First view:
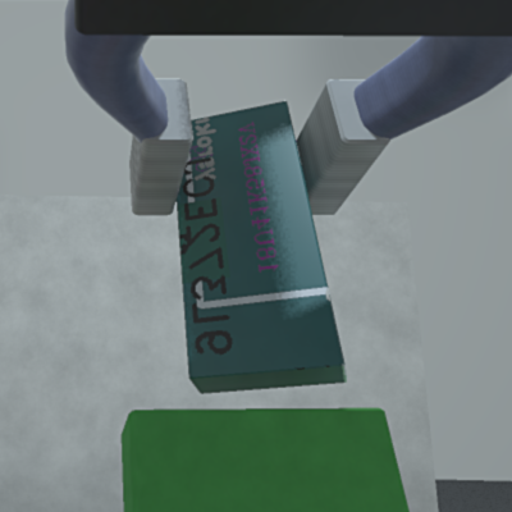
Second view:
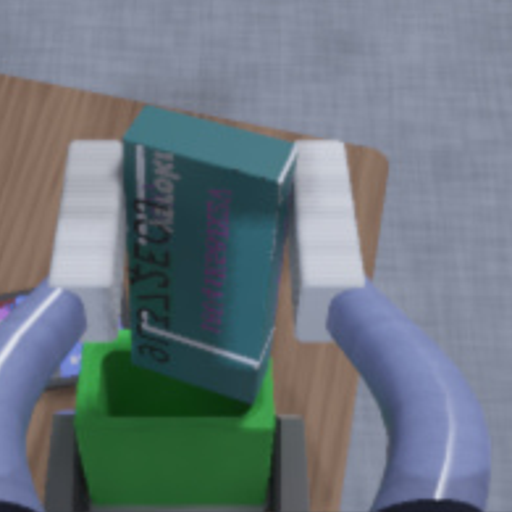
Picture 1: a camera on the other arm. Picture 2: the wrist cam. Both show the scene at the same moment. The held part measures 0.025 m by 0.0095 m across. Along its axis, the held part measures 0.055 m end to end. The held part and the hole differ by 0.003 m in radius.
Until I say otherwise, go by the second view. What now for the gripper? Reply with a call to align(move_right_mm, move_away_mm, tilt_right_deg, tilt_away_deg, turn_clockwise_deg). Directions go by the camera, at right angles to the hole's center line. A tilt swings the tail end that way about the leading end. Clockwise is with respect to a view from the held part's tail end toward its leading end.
align(-4.9, 1.3, -2, -4, -21)

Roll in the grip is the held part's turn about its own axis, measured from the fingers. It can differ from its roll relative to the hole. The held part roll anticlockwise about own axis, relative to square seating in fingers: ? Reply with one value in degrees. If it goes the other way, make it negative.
-21
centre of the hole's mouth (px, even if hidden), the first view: [242, 421]
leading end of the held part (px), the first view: [267, 380]
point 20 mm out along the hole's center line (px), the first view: [226, 303]
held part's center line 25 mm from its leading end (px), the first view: [248, 247]
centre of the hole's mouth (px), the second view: [175, 376]
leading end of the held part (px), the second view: [200, 364]
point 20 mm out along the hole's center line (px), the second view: [172, 318]
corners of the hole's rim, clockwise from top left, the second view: [100, 344], [251, 344], [254, 411], [94, 411]
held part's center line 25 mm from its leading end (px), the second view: [204, 277]
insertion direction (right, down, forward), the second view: [0.00, 0.67, 0.75]
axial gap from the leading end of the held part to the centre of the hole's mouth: 6.2 mm
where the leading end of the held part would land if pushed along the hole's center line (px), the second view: [200, 381]
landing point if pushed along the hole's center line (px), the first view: [273, 420]

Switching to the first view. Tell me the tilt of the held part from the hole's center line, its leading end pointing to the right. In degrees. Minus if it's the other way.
-1

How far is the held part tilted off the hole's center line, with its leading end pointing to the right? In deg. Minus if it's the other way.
-1

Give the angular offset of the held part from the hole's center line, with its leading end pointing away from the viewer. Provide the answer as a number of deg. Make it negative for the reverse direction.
-4
